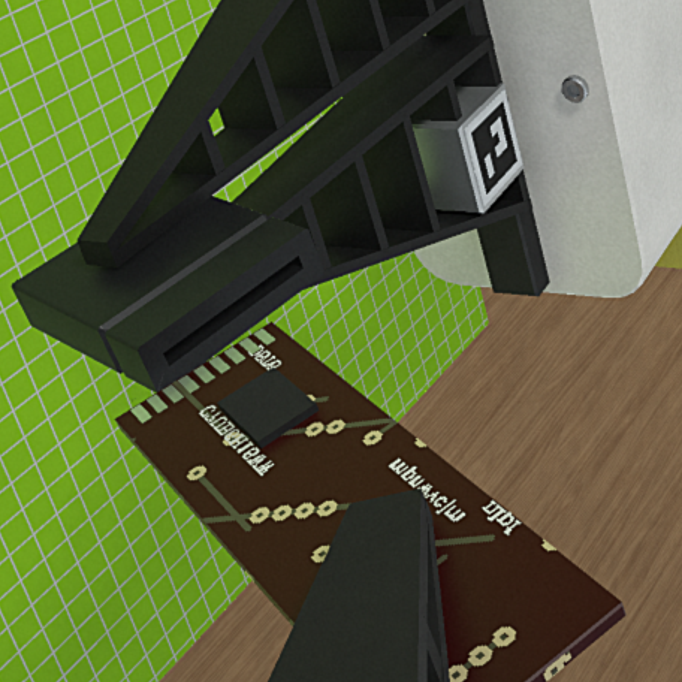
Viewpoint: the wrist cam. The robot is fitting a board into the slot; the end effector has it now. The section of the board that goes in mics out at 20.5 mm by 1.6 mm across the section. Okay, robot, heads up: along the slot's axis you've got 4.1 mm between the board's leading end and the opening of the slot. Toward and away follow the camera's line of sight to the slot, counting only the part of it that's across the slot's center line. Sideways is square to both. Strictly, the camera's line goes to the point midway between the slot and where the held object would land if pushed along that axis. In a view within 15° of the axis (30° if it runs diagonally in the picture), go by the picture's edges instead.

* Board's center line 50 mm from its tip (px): (424, 589)
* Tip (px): (197, 373)
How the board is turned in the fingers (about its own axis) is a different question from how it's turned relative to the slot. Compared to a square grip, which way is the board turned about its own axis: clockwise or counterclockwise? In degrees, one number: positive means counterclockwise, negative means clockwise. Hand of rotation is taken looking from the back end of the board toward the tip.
2
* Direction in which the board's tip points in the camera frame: [-0.60, -0.28, 0.75]
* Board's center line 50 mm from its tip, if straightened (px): (506, 528)
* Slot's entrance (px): (236, 309)
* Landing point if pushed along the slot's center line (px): (177, 363)
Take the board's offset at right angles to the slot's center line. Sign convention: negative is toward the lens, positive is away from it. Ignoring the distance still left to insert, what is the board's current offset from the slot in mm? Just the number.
-4
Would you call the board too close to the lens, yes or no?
Yes
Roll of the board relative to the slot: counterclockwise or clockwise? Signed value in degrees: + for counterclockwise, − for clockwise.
1
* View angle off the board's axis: 33°
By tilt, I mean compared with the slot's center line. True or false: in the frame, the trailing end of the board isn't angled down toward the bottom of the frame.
False
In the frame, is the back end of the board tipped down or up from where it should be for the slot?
down
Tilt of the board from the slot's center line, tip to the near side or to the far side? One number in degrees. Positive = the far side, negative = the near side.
7
